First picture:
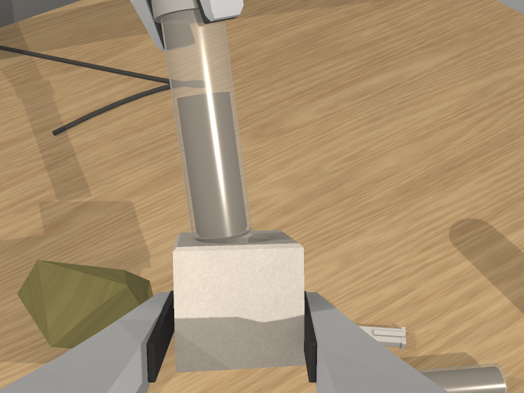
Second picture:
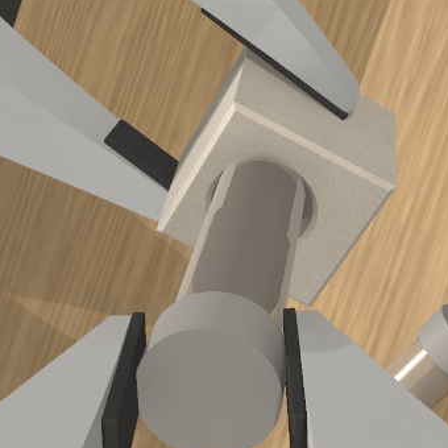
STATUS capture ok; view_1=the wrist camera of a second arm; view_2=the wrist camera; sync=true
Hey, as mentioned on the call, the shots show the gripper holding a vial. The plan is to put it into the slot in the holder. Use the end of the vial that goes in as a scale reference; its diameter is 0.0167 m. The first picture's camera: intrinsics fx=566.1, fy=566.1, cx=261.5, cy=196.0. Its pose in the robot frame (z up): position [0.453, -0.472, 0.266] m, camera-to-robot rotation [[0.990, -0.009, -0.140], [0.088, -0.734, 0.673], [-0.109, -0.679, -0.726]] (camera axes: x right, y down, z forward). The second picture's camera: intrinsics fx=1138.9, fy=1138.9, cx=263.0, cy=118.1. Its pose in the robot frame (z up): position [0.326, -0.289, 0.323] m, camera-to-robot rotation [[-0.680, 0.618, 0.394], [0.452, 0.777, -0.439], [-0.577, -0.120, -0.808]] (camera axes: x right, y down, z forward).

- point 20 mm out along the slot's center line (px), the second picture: [250, 268]
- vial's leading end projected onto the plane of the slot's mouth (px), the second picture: [262, 188]
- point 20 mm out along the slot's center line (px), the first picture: [236, 167]
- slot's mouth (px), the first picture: [237, 238]

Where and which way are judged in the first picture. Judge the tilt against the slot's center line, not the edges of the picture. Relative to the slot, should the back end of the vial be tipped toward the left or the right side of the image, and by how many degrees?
Toward the right side, 7 degrees
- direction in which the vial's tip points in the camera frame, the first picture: [0.13, 0.98, 0.13]
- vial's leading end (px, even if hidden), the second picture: [261, 191]

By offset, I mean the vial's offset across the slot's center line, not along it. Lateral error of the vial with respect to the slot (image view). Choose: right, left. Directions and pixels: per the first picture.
Left
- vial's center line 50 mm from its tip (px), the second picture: [227, 321]

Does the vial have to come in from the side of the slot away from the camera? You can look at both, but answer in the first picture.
No

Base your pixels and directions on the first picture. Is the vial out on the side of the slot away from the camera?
No
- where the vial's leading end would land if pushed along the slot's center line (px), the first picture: [222, 239]

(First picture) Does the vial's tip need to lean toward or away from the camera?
It needs to lean toward the camera.

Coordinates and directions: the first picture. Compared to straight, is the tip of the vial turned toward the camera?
No
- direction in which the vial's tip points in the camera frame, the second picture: [0.10, -0.33, 0.94]
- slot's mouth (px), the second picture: [261, 209]
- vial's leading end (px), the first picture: [222, 235]

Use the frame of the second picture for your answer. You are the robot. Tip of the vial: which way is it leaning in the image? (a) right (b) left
a

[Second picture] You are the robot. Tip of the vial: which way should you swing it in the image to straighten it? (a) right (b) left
b
